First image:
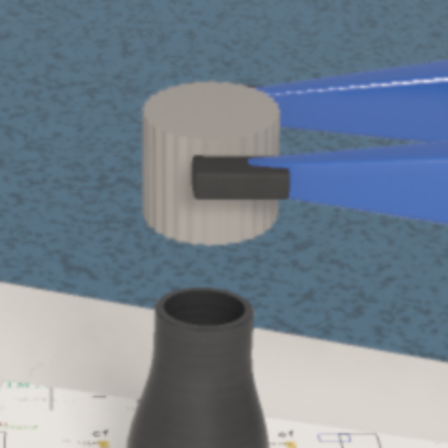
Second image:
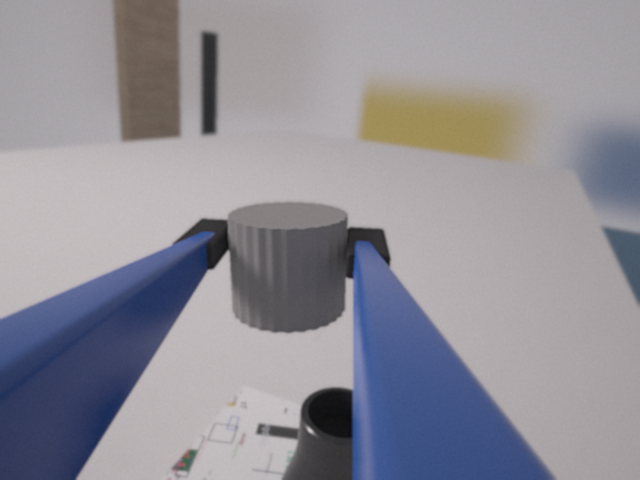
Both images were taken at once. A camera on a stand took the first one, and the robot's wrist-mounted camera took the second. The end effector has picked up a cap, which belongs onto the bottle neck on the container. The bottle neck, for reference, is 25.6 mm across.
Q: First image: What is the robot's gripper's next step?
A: Swing the cap's upper end 5° away from the viewer, pivoting on its lower end. Move the cap 19 mm away from the viewer. Then guide it straight on.
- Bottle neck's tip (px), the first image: (204, 307)
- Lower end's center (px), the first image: (210, 212)
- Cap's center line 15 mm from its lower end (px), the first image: (210, 157)
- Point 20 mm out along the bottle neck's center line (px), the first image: (207, 235)
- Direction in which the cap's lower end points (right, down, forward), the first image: [0.00, 0.92, 0.40]
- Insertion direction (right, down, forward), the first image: [-0.04, 0.95, 0.32]
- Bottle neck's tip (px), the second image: (341, 412)
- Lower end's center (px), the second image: (289, 305)
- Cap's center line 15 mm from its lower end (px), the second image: (288, 257)
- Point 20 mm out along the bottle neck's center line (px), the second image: (348, 358)
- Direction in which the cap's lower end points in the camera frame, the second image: [-0.01, 0.96, 0.29]
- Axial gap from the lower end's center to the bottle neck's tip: 34 mm
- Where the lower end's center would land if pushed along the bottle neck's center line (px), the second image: (282, 402)
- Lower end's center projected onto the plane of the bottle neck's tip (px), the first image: (204, 340)

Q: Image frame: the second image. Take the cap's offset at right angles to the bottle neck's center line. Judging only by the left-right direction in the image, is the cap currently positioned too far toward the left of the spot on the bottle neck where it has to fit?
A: Yes

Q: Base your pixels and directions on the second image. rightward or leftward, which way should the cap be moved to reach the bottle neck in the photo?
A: rightward
